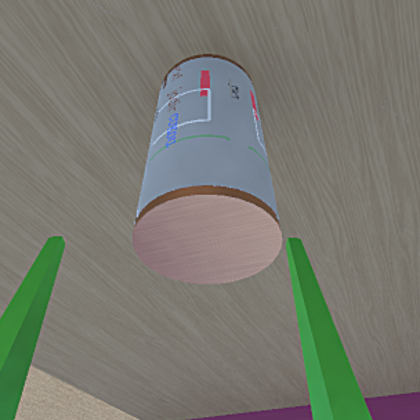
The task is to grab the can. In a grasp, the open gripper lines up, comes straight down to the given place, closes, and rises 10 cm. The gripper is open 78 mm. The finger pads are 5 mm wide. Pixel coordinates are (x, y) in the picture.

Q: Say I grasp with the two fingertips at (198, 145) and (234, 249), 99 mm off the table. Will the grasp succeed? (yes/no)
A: yes
